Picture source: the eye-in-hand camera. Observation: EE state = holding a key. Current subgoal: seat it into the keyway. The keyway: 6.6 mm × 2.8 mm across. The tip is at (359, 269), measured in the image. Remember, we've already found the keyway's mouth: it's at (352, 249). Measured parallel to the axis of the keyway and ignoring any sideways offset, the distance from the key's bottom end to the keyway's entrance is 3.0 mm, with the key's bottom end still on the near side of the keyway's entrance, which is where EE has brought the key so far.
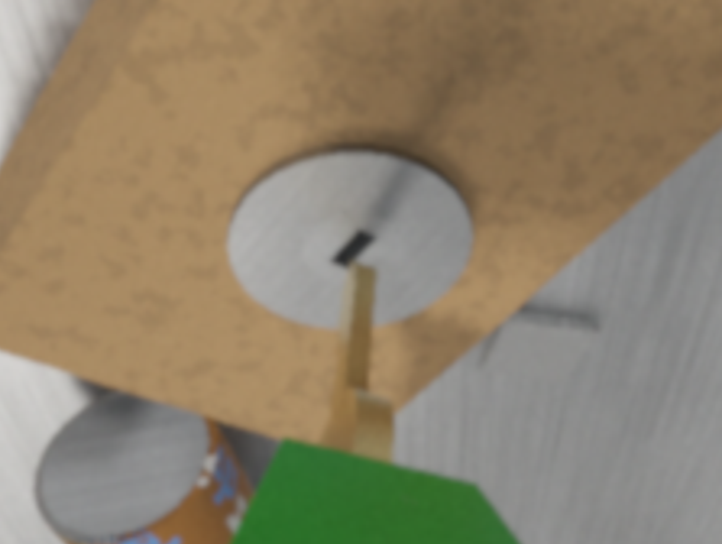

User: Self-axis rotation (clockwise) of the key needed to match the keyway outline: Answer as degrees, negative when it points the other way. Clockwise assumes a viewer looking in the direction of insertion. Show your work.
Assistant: Across its tip, its midline runs from (349, 266) to (370, 272)
Matched to the keyway, that would run from (351, 264) to (368, 274)
So it's rolled about 17° anticlockwise
=> 17

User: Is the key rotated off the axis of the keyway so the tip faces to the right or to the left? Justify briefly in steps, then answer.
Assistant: Tip at (359, 269)
20 mm back along its center line: (348, 386)
If it were straight, that would be at (372, 399)
The difference has a component of 22.6 px to the left
At about 9.27 px/mm, that's 22.6 / 9.27 = 2.4 mm
Its tail end leans asin(2.4 / 20) = 7° that way, so its tip points to the right
=> right

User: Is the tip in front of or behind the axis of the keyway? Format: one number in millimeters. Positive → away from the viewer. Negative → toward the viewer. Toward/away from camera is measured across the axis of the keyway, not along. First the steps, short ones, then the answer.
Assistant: Tip at (359, 269), keyway at (352, 249)
Gap along the axis ≈ 3.0 mm
Pushed straight in, it lands at (358, 251)
Its miss has a component of 2.9 px away from the viewer
Scale that way ≈ 5.78 px/mm
Offset = 2.9 / 5.78 = 0.5 mm
=> 0.5

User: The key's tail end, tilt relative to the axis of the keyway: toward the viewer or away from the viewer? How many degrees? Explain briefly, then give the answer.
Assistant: Tip at (359, 269)
20 mm back along its center line: (348, 386)
If it were straight, that would be at (372, 399)
The difference has a component of 13.4 px toward the viewer
At about 5.57 px/mm, that's 13.4 / 5.57 = 2.4 mm
Its tail end leans asin(2.4 / 20) = 7° that way, so its tip points away from the viewer
=> toward, 7°

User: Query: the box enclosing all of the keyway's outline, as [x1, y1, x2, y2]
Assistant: [328, 228, 377, 269]

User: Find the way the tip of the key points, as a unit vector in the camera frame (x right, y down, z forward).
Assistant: [-0.02, -0.69, 0.72]

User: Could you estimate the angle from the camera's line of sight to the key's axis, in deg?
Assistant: 39°

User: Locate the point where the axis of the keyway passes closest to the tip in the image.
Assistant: (354, 266)

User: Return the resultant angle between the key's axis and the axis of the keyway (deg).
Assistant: 10°

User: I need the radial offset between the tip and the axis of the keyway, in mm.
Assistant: 0.8 mm
